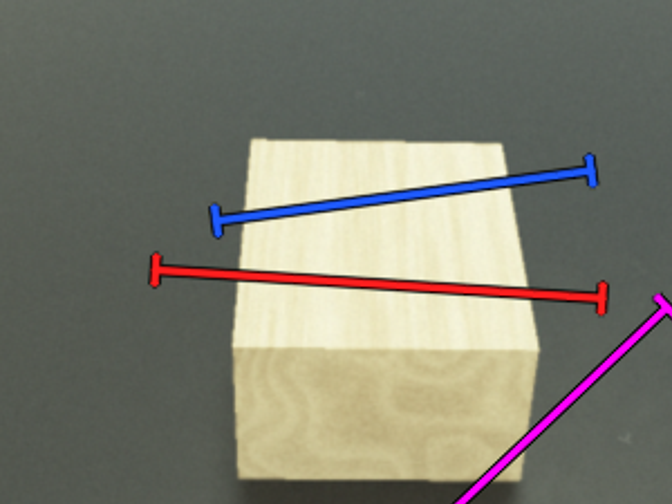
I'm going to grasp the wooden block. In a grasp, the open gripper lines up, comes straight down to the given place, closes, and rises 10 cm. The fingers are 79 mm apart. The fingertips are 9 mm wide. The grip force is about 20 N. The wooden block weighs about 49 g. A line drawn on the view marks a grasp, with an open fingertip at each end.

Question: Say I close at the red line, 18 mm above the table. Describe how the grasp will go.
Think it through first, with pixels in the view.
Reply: Open fingertips: [155, 270] and [602, 298]
Way in: clear.
The fingers overlap it by 10 mm from their tips.
Width at the pads: 47 mm
Once gripped, the pads press on it about 5° from head-on.
Weight: about 49 g
Center of mass: [378, 300], 0 mm horizontally from the middle of where it's gripped
The pads can hold that.
Answer: It's held firmly, and lifts cleanly.
